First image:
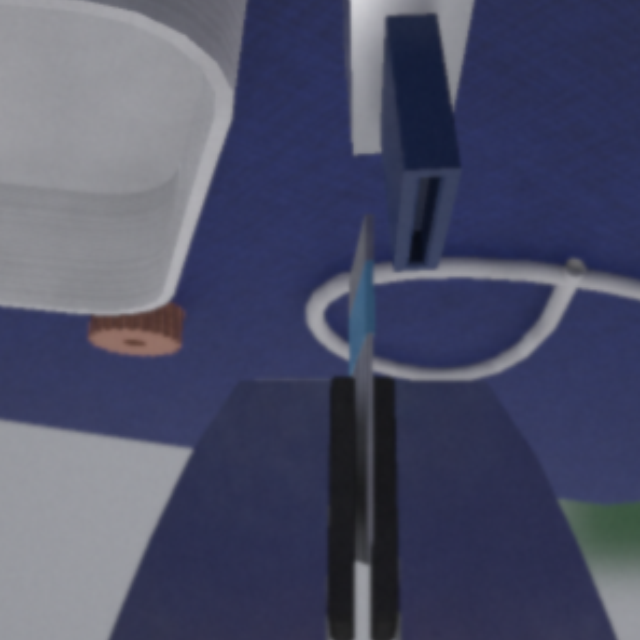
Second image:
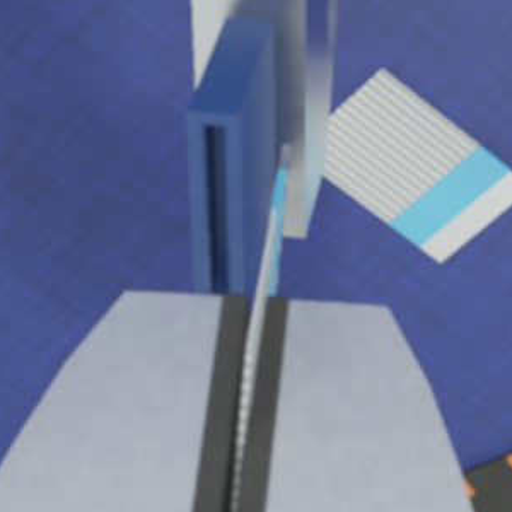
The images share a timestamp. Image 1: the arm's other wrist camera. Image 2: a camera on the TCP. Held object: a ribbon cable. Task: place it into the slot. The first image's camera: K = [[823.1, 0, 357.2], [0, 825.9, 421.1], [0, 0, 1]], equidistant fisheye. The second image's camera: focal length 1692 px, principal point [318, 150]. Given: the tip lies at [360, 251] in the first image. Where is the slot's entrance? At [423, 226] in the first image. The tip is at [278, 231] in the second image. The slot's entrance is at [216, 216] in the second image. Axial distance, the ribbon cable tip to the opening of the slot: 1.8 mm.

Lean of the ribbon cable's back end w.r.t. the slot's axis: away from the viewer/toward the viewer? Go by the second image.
toward
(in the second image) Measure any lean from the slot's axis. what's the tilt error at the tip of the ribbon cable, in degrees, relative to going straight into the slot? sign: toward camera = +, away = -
-4°
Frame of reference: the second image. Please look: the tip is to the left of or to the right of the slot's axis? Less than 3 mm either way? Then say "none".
right
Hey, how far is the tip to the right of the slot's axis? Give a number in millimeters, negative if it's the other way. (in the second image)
+5.6
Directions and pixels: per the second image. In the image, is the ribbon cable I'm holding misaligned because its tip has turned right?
No
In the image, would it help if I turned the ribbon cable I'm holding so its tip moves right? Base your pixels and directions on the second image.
Yes
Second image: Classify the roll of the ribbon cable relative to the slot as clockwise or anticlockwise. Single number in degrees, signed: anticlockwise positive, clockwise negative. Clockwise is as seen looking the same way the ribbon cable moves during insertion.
-5
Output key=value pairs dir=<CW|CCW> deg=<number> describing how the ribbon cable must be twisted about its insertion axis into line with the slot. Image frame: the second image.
dir=CCW deg=5
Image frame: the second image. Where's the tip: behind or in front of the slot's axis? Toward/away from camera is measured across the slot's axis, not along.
in front
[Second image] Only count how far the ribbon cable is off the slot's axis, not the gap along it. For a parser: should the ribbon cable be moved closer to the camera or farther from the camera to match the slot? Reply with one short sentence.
It should be moved farther from the camera.
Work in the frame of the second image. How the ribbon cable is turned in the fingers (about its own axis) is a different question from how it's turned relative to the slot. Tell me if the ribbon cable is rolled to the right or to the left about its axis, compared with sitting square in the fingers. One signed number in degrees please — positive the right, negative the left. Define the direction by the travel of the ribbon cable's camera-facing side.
+5
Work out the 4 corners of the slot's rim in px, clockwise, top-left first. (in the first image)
[421, 178], [441, 177], [424, 265], [408, 266]
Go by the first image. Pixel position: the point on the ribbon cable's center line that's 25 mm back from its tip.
[360, 529]
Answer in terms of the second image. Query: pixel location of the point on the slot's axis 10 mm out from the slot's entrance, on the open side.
[192, 286]
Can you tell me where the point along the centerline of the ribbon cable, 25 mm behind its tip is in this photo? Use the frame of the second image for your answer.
[245, 417]
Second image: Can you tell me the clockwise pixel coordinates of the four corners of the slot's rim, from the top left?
[203, 126], [223, 128], [228, 299], [210, 297]
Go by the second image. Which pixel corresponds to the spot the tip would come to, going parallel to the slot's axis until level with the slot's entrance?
[282, 219]
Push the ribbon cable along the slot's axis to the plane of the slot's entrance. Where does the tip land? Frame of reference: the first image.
[358, 232]
